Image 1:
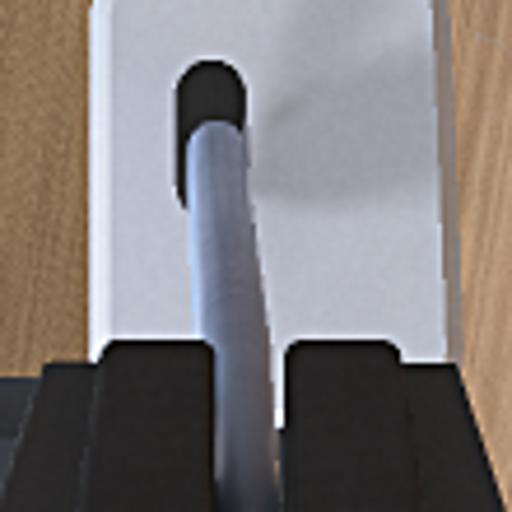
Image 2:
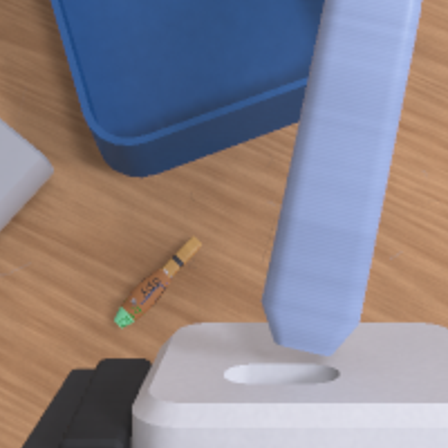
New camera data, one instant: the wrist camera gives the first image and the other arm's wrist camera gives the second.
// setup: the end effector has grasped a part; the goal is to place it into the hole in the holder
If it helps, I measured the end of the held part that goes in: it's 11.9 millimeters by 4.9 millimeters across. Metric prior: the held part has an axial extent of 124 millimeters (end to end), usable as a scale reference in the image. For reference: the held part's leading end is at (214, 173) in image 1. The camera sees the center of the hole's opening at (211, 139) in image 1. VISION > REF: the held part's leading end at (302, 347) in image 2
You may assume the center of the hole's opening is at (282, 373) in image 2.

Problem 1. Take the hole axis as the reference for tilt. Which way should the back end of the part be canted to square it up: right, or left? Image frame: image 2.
It should be canted left.
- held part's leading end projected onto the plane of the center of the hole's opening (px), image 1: (214, 168)
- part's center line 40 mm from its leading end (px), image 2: (371, 13)
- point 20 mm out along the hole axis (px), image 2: (282, 198)
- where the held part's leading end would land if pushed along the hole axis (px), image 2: (302, 373)
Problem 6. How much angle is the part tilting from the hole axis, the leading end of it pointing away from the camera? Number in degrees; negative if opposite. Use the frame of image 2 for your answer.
-1
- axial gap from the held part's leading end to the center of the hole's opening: 2.9 mm
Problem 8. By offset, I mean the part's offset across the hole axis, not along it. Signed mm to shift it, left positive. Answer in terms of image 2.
2.4 mm
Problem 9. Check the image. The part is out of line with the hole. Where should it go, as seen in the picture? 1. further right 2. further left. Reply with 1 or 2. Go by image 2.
2
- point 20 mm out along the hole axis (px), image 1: (211, 172)
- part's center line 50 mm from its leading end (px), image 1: (241, 464)
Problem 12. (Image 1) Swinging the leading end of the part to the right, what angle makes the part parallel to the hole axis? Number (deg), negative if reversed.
2
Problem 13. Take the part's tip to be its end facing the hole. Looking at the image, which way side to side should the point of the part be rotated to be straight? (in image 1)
Right
